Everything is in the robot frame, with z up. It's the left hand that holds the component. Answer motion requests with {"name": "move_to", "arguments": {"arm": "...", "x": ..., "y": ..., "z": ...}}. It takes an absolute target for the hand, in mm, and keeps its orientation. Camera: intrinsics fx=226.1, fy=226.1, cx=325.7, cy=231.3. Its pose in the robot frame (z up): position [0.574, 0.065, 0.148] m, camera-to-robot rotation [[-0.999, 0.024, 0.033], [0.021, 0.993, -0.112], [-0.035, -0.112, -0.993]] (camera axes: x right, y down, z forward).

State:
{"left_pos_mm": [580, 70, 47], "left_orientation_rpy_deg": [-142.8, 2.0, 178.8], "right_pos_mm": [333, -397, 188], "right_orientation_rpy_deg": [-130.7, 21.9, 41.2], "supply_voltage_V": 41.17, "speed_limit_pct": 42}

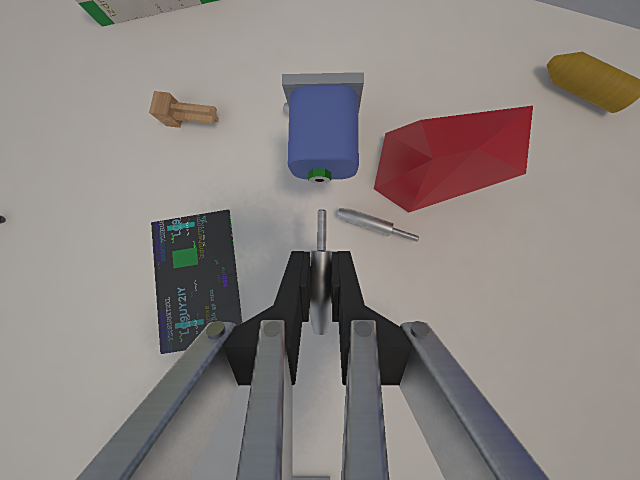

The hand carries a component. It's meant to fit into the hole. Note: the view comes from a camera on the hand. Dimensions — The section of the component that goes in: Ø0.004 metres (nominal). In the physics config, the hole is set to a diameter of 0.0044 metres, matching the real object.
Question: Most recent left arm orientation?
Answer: [-142.8, 2.0, 178.8]
